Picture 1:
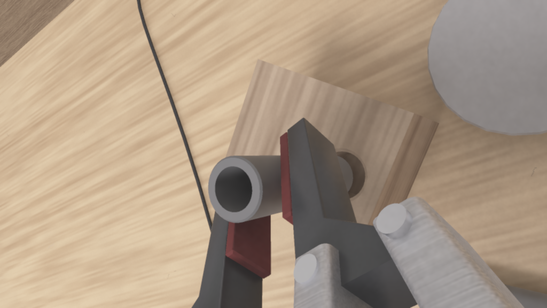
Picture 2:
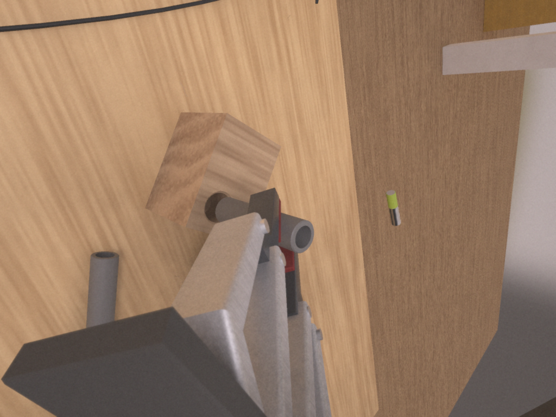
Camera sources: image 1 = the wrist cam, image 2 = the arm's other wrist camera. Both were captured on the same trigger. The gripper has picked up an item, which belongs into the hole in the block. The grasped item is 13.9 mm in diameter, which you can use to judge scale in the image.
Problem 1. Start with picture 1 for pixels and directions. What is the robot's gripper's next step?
It's lined up and straight, so push it straight in.

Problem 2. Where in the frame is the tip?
(331, 176)

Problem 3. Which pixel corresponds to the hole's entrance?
(340, 175)

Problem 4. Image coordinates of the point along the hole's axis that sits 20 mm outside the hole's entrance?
(315, 178)

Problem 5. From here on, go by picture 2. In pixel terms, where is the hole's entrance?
(219, 208)

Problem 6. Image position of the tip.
(226, 210)

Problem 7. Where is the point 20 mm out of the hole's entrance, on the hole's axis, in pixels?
(242, 216)

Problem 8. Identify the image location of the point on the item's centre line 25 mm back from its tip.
(258, 221)

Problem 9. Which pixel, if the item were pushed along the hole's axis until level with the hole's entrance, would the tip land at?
(219, 207)

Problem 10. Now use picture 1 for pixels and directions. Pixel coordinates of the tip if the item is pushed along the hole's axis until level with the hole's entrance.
(340, 175)
